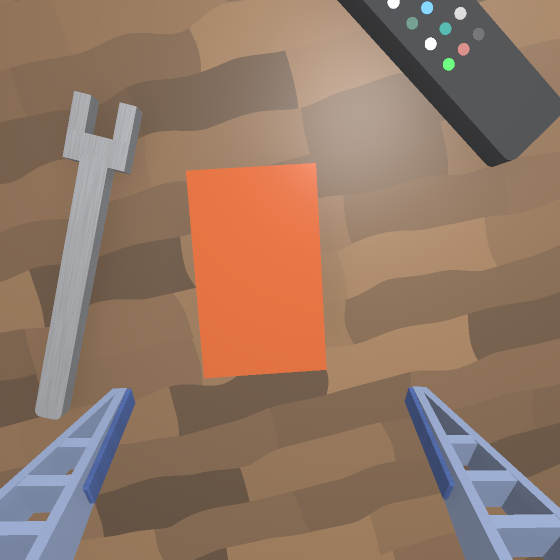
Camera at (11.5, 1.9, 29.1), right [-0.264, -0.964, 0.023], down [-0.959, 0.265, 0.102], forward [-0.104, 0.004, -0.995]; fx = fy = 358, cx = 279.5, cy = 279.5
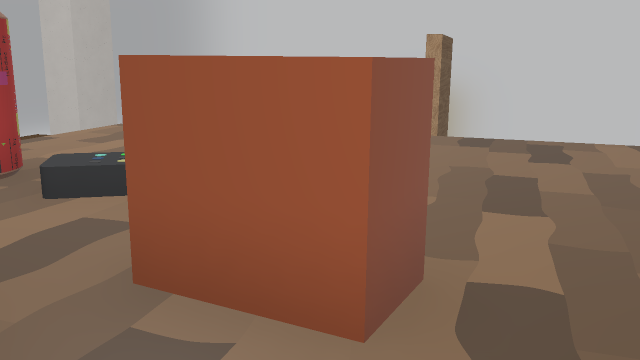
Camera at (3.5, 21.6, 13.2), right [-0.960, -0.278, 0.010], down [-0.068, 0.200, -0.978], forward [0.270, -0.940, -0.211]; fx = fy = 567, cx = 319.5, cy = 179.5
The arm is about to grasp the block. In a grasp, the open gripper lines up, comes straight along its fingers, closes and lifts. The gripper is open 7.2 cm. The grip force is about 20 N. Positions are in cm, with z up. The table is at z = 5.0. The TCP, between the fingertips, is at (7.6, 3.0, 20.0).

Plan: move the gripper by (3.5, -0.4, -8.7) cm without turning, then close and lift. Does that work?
Yes

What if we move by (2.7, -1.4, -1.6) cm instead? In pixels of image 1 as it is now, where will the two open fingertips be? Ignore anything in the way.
(170, 276) and (409, 277)

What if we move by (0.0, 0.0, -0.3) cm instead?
(137, 391) and (402, 390)

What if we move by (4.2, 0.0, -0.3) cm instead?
(89, 241) and (365, 243)

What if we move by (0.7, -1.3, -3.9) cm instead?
(203, 323) and (397, 323)

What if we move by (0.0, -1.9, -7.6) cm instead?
(233, 317) and (384, 317)

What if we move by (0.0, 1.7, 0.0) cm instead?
(73, 412) and (346, 410)

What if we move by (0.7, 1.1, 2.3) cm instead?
(23, 427) and (385, 425)

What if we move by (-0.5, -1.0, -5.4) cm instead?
(211, 344) and (384, 344)
